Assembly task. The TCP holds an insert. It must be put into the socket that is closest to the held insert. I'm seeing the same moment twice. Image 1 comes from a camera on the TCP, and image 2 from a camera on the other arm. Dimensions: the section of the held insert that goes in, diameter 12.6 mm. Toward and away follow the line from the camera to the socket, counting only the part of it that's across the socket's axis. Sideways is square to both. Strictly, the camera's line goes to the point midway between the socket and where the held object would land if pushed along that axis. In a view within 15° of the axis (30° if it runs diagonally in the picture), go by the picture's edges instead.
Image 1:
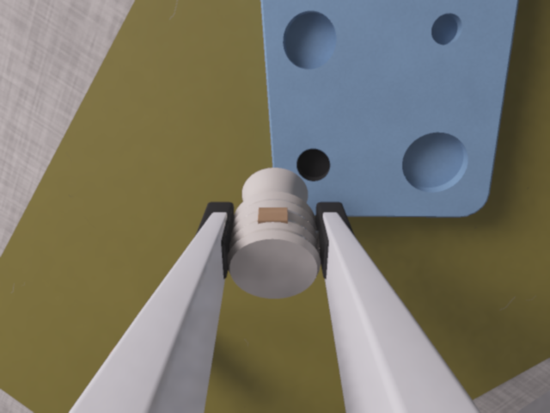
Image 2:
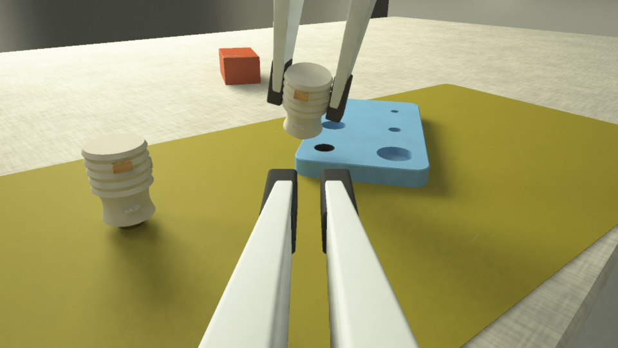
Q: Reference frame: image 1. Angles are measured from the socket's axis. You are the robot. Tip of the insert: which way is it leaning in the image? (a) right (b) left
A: b
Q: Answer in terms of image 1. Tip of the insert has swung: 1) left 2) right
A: 1
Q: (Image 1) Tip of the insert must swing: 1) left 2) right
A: 2
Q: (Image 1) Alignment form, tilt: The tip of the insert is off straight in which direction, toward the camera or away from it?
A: The tip is off straight by 11° toward the camera.
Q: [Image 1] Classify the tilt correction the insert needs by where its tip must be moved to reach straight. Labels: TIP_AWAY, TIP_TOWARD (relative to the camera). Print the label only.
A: TIP_AWAY
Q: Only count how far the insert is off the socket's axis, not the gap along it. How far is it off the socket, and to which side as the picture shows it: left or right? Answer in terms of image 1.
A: 9.3 mm to the left
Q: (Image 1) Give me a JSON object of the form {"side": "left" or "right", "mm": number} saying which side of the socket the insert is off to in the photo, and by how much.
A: {"side": "left", "mm": 9.3}
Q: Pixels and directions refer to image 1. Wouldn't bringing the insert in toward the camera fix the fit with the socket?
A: Yes
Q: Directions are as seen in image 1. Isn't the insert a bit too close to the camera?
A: No
